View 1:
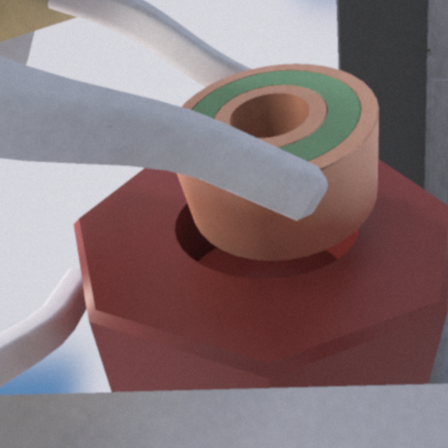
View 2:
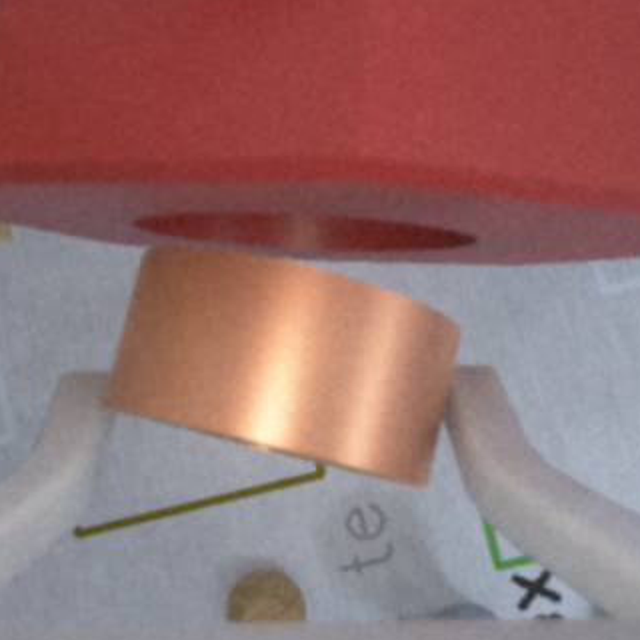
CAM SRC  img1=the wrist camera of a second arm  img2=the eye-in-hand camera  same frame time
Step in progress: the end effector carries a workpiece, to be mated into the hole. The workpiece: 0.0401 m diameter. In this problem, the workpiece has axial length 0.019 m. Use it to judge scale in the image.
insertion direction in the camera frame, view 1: [0.03, 0.84, 0.55]
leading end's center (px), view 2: (299, 298)
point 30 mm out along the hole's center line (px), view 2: (289, 484)
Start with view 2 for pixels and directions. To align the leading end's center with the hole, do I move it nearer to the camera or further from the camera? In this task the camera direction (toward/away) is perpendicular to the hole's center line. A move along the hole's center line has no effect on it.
nearer
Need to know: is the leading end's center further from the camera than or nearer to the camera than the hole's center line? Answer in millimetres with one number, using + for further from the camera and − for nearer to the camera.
4
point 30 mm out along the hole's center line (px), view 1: (263, 87)
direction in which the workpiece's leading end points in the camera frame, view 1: [0.16, 0.71, 0.69]
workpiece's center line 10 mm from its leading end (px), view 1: (275, 152)
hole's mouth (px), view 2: (303, 235)
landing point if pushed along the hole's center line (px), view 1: (282, 218)
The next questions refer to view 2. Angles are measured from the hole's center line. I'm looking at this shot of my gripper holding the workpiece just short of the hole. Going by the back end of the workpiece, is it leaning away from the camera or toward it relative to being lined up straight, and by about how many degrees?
Toward the camera, 8°
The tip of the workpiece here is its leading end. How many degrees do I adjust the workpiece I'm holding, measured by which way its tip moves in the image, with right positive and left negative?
-11°
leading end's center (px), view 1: (282, 189)
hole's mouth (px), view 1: (266, 219)
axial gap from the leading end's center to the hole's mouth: 7 mm
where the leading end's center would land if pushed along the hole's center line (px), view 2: (303, 237)
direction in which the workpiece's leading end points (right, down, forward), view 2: [0.24, -0.96, 0.15]
